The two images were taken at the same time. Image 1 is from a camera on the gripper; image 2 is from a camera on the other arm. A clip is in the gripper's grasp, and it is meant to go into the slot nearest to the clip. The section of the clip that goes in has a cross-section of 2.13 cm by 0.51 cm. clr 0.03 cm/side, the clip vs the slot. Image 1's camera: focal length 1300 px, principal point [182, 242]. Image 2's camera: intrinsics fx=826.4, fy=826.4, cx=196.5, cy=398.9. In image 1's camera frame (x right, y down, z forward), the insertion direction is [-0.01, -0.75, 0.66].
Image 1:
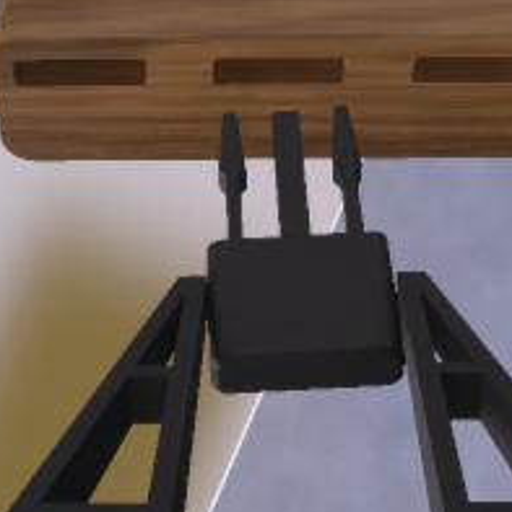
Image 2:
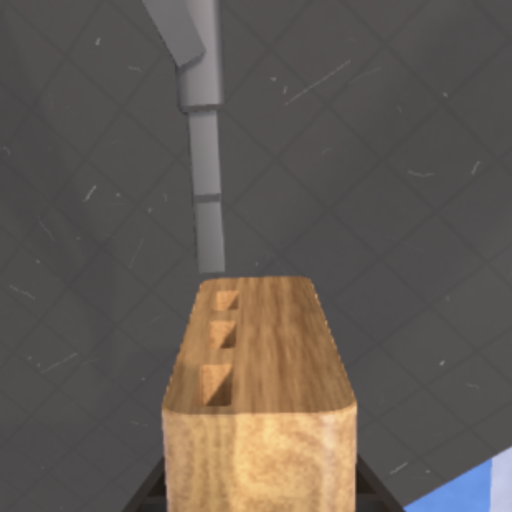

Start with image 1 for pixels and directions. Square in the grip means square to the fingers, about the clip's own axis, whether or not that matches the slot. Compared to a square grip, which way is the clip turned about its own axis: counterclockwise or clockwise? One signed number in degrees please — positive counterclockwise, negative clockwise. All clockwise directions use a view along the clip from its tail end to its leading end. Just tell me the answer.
0

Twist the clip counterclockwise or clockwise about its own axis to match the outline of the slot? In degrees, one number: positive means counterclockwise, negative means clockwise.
-4

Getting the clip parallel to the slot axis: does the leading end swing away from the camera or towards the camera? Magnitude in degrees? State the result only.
towards, 1 deg

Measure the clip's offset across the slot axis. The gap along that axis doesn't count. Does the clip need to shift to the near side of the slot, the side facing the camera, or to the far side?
far

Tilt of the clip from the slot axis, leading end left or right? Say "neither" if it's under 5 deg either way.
neither

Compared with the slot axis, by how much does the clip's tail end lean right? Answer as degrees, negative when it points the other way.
0
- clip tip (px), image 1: [285, 121]
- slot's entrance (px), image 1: [280, 71]
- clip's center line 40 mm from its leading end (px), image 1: [302, 321]
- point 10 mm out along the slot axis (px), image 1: [283, 113]
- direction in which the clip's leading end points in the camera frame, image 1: [-0.01, -0.74, 0.67]
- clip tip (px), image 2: [210, 263]
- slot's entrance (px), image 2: [221, 333]
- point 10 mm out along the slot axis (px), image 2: [220, 282]
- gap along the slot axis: 13.6 mm
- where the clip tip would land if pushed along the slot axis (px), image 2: [213, 334]
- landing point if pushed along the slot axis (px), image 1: [280, 63]
